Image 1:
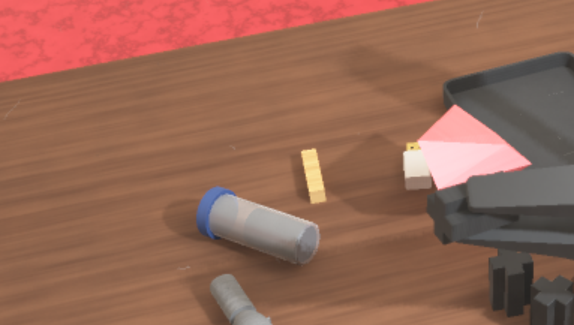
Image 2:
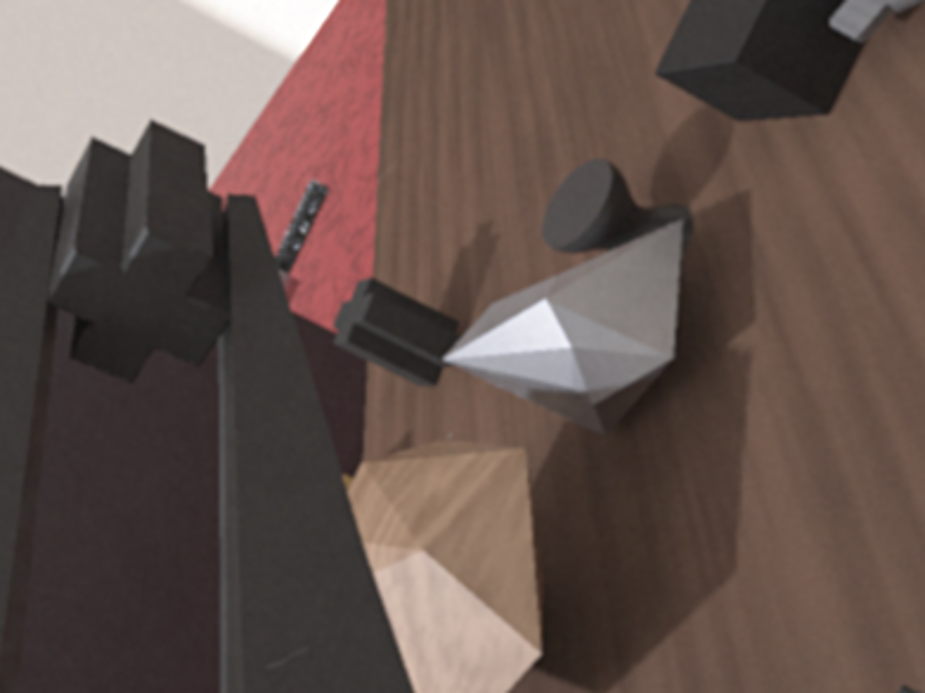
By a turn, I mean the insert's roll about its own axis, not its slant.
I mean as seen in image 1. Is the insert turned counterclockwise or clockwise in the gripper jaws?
Counterclockwise
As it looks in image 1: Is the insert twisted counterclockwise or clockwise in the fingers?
Counterclockwise
